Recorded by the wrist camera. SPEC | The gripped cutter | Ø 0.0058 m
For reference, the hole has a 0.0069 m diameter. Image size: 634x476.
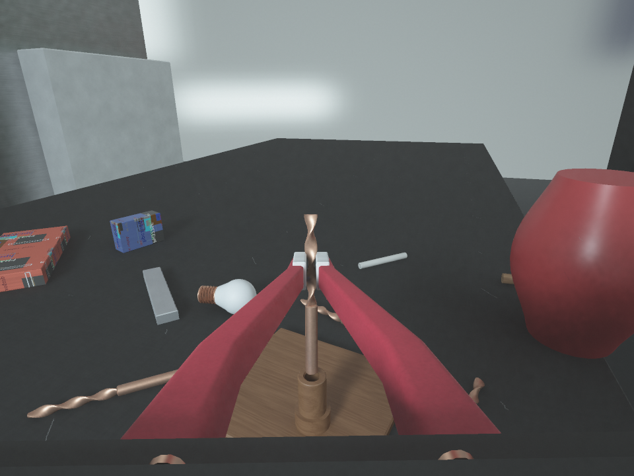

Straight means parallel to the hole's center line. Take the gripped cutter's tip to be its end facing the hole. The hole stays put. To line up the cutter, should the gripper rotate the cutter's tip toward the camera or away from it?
Rotate the tip 9° away from the camera.
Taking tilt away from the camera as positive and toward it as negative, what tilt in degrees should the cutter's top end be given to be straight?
-9°
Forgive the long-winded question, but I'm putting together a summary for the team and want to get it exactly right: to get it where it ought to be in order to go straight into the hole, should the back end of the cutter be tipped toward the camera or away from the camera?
Toward
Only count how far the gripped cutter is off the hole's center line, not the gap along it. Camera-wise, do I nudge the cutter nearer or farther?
nearer
